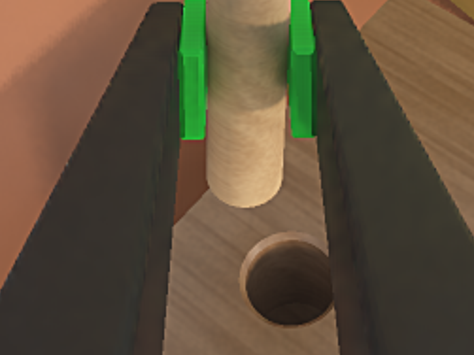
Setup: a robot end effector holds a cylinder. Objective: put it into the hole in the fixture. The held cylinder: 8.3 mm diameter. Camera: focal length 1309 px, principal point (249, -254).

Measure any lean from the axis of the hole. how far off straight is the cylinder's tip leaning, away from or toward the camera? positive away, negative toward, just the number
-3°
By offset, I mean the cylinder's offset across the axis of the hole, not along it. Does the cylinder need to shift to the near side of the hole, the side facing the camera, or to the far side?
near
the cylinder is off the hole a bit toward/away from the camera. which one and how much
away, 7.0 mm
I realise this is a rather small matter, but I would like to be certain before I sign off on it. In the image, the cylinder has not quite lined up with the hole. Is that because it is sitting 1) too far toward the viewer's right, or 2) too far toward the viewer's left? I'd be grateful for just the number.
2
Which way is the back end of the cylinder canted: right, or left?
It's canted right.
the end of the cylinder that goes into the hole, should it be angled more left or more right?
right
